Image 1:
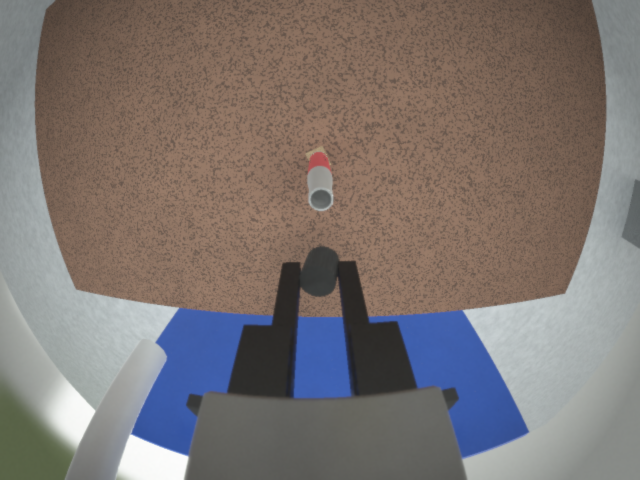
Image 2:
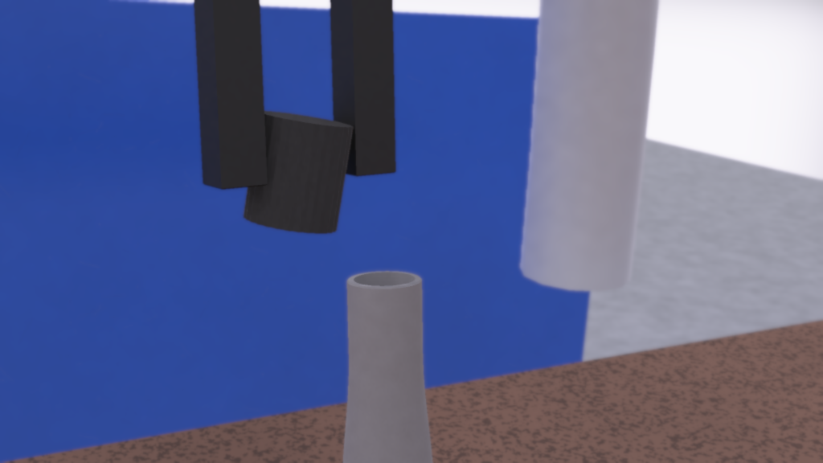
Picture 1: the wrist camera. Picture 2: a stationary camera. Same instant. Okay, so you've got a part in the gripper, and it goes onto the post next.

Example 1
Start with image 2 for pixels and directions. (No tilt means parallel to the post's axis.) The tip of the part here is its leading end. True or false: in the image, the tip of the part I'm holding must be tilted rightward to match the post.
True
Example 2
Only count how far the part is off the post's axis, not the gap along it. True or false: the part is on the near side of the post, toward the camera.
False
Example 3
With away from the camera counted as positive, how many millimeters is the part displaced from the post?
34.2 mm
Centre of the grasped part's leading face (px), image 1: (323, 261)
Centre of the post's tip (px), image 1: (321, 199)
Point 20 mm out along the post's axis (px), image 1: (321, 212)
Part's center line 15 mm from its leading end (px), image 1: (319, 273)
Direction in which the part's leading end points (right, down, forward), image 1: [0.15, -0.42, 0.90]
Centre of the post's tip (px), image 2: (384, 278)
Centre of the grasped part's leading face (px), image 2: (290, 223)
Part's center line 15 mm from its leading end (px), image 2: (300, 157)
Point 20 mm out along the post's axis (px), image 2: (382, 178)
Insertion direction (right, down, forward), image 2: [0.01, 0.98, 0.18]
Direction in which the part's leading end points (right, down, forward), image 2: [-0.17, 0.97, 0.15]
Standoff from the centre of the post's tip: 5.6 mm
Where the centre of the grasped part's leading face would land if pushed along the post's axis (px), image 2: (291, 247)
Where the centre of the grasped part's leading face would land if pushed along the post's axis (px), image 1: (322, 256)
